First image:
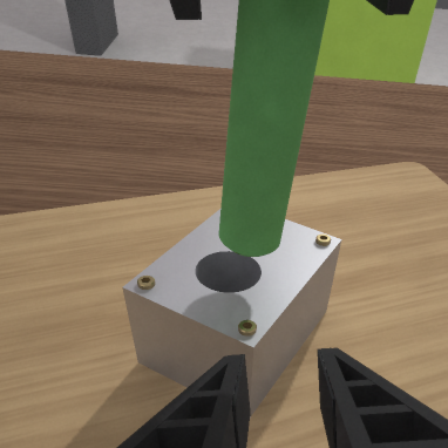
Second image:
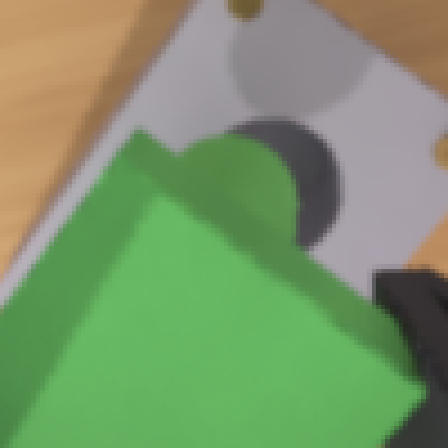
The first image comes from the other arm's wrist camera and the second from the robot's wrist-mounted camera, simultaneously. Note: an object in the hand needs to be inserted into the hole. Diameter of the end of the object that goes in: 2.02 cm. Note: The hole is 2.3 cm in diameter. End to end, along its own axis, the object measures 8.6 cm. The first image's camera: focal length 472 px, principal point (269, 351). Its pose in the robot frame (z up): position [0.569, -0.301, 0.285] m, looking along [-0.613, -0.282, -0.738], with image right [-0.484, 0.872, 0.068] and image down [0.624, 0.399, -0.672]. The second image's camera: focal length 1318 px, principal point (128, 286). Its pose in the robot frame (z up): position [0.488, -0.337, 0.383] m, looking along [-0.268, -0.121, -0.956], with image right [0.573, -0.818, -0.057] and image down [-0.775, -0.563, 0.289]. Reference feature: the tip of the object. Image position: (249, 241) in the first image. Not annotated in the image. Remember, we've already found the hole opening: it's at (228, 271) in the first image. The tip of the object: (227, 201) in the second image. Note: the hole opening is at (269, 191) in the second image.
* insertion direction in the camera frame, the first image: [-0.07, 0.67, 0.74]
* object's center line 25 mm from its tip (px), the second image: (214, 242)
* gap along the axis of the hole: 13.0 mm

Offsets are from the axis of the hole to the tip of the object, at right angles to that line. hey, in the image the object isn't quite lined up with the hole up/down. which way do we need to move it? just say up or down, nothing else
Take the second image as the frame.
down
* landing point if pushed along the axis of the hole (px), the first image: (247, 273)

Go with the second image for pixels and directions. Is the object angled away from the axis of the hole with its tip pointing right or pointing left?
right

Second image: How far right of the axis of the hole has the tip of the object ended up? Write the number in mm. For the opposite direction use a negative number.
-6.6

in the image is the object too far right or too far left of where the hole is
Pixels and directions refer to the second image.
too far left
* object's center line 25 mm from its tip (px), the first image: (259, 169)
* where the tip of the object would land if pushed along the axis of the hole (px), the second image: (226, 182)
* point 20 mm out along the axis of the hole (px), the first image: (228, 220)

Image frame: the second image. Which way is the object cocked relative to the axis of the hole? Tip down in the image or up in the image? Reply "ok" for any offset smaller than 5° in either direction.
ok
